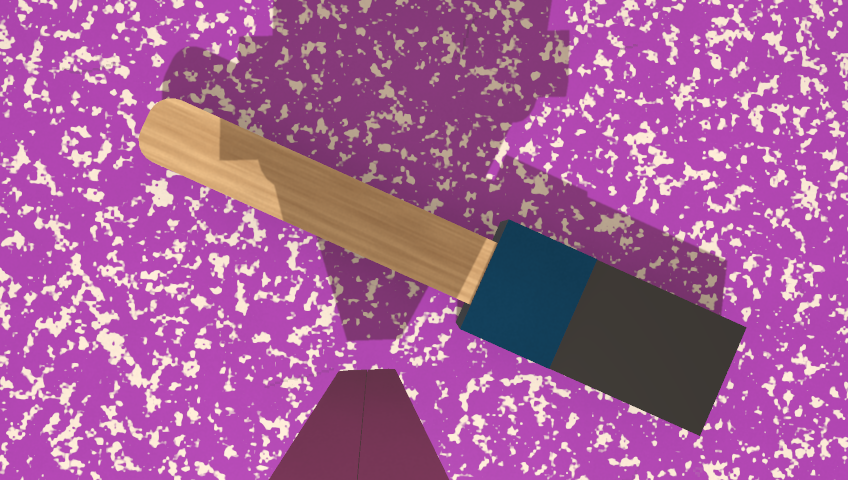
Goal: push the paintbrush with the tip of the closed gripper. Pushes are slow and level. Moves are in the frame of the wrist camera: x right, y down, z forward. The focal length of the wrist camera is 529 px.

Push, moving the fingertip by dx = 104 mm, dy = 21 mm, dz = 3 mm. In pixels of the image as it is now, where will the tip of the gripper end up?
(748, 450)

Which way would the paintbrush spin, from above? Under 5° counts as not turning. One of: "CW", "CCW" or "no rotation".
no rotation

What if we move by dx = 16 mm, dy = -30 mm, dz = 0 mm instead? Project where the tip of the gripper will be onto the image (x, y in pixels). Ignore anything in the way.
(427, 266)
